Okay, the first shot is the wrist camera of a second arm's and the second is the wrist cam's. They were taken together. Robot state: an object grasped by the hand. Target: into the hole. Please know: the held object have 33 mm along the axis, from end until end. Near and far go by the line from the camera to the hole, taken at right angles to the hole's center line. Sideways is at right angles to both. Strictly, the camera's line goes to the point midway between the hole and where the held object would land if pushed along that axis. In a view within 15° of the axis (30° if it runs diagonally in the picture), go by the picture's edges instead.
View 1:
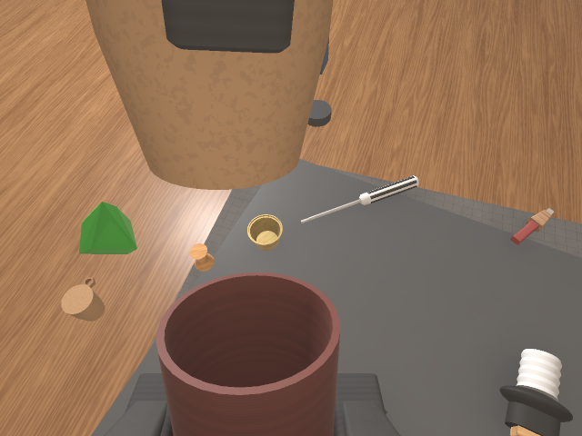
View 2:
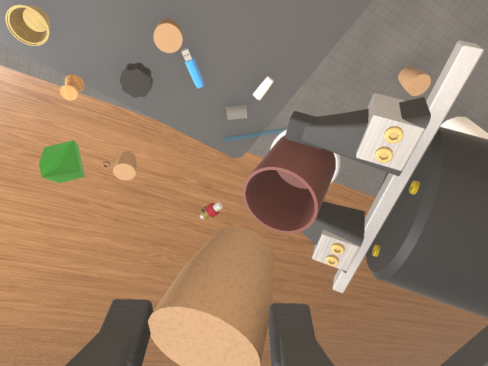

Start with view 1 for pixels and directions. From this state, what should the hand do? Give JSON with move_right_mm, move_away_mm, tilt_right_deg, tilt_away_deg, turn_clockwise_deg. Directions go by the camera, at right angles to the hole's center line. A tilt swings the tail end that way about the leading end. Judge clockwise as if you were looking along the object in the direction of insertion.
{"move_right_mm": 2.2, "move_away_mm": -2.8, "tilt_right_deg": 0, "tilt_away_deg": 8, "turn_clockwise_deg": 0}
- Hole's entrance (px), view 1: [250, 320]
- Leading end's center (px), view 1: [225, 155]
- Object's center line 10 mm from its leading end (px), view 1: [220, 84]
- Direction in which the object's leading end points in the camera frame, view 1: [-0.03, 0.85, 0.52]
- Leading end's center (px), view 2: [241, 252]
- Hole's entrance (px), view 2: [278, 201]
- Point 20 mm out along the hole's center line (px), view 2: [258, 234]
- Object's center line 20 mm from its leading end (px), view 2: [220, 303]
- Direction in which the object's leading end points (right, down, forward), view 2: [0.29, -0.52, 0.80]
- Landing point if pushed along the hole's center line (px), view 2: [271, 204]
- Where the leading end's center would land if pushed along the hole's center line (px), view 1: [236, 311]
